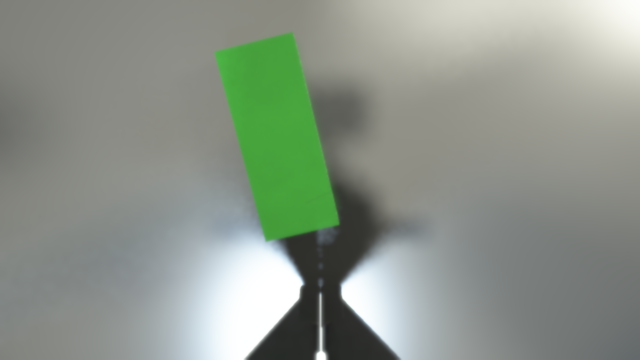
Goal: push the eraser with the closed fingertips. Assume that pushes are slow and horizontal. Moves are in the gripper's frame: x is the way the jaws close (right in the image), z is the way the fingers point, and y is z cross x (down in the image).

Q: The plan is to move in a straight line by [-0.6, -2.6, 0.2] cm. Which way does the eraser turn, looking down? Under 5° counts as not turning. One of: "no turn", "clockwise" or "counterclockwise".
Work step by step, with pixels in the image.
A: The push goes from [320, 298] to [300, 217].
In the image, it goes mostly up.
The center of mass is at [280, 139].
The push's line passes through the center of mass.
Pushing up, through the center of mass, slides it with almost no turn.
Answer: no turn

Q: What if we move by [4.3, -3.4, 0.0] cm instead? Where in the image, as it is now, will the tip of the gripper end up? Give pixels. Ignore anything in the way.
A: [462, 193]
